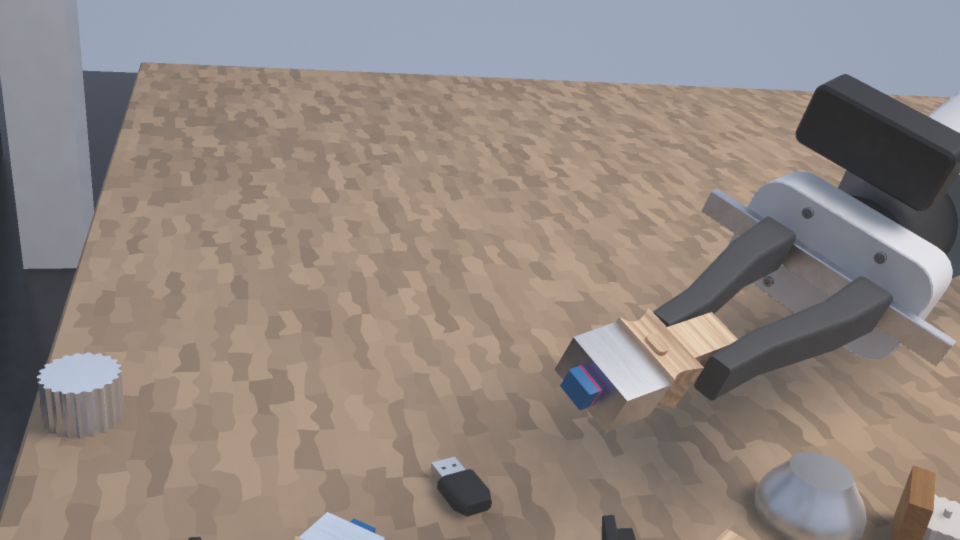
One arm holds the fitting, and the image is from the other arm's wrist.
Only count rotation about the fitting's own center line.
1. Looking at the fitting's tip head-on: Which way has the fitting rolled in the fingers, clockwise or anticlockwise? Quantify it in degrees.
6° clockwise

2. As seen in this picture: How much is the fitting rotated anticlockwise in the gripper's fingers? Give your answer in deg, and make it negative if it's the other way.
-6
